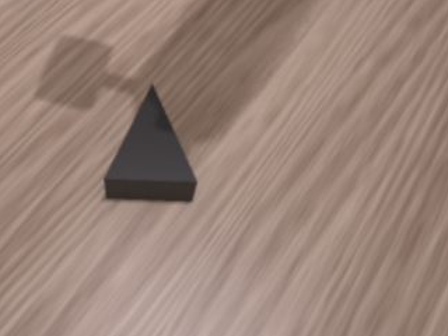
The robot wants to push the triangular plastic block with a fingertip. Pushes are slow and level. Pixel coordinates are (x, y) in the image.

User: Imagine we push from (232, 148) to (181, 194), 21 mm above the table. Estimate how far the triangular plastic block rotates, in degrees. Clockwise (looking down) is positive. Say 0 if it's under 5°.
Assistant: 29
